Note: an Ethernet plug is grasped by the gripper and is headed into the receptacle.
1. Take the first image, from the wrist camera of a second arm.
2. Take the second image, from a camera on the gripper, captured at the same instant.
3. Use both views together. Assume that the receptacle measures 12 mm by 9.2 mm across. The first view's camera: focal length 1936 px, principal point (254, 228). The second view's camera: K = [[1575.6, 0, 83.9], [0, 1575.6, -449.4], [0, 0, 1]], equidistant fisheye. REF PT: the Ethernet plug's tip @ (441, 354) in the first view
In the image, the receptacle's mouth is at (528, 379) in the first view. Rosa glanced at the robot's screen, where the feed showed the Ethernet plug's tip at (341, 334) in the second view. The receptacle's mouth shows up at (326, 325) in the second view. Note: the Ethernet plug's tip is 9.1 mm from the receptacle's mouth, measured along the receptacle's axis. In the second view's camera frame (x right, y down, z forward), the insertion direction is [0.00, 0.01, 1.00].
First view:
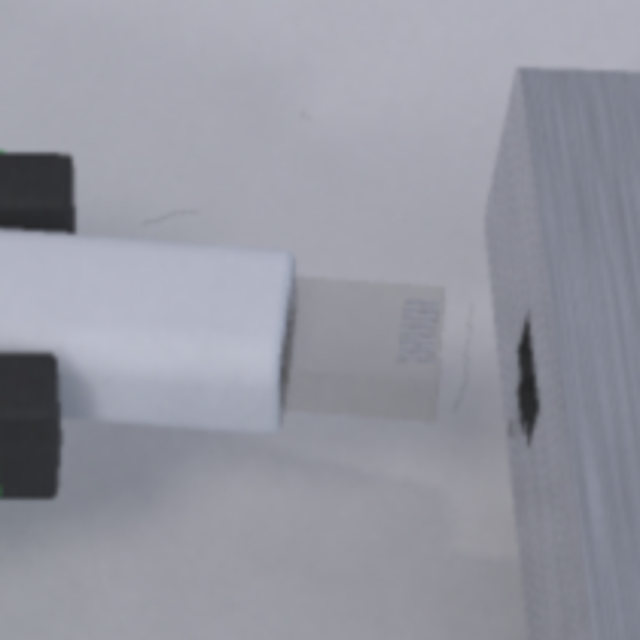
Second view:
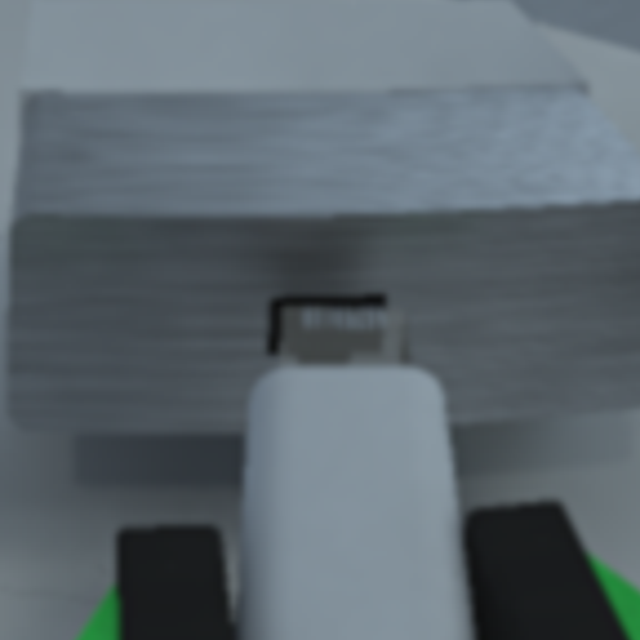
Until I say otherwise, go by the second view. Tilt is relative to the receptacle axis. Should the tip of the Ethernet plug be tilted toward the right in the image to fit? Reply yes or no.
no

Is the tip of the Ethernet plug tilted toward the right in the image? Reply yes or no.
yes

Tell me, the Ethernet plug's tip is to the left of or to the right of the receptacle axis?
right

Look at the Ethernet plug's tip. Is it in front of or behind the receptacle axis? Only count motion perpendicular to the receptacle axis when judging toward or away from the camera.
in front

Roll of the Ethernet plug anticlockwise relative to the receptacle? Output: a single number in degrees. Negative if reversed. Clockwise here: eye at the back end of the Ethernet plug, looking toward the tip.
1.2
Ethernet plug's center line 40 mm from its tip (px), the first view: (37, 323)
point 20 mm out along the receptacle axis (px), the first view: (326, 373)
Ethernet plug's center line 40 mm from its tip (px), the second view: (349, 607)
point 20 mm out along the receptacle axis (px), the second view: (357, 422)
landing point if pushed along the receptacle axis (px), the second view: (328, 294)
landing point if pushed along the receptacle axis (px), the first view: (533, 356)

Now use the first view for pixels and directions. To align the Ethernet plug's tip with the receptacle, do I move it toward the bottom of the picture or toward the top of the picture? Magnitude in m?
down, 0.0022 m

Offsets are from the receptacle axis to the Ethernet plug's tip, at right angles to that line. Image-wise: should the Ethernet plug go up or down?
Down
